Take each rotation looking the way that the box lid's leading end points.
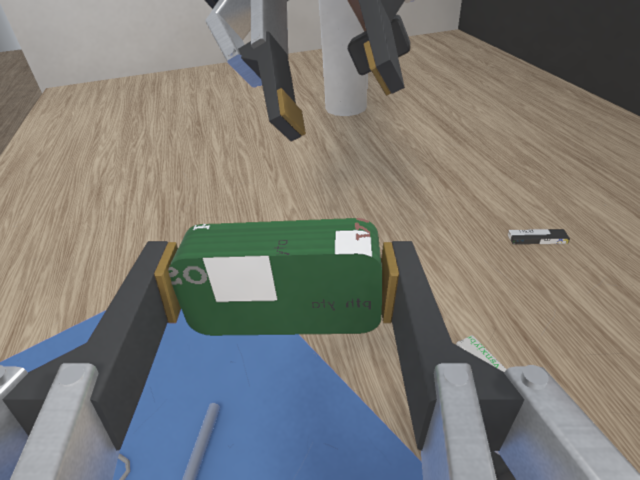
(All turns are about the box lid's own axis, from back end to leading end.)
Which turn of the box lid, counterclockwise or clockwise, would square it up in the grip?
Clockwise
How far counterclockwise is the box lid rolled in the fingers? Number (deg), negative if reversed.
+5.1
